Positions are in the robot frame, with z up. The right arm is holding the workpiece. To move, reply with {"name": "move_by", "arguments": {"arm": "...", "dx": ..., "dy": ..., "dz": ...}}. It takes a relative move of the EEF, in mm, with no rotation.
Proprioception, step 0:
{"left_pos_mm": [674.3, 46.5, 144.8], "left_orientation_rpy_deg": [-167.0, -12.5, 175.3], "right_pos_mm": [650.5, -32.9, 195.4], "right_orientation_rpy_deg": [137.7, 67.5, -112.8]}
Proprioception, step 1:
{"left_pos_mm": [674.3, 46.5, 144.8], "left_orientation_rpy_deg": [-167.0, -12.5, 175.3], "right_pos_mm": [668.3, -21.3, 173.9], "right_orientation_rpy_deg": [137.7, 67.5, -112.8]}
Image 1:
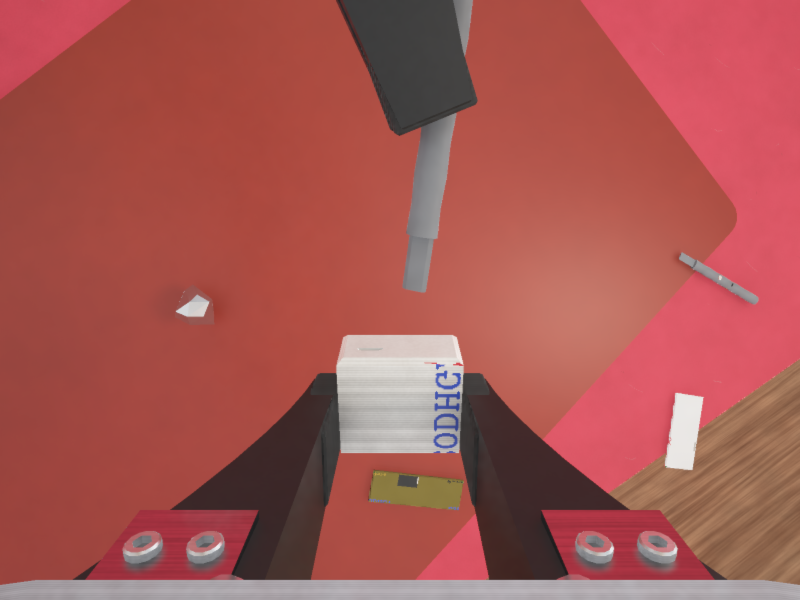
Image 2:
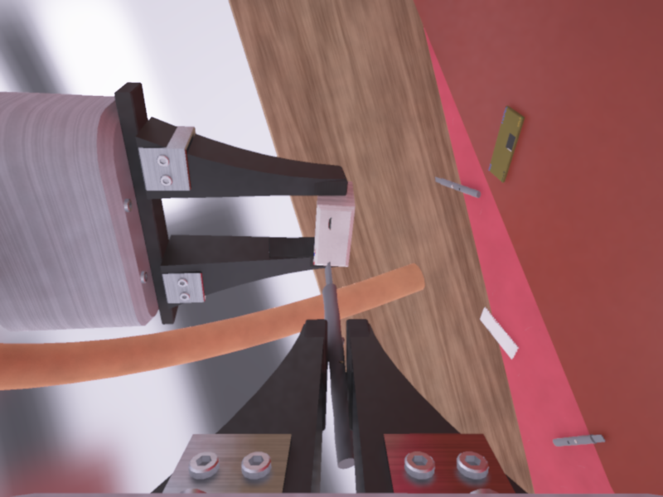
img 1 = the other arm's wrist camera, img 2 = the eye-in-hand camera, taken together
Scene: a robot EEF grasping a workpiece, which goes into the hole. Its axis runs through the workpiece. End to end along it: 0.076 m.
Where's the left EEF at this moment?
[674.3, 46.5, 144.8]
